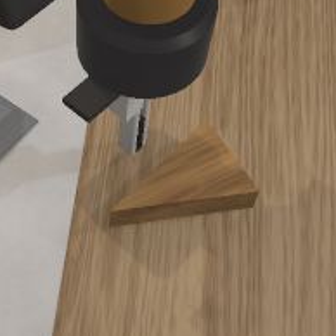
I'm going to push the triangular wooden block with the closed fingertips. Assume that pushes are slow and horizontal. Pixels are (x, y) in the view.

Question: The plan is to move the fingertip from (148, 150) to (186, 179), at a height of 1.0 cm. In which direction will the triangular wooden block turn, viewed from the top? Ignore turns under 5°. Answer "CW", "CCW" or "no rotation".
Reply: no rotation
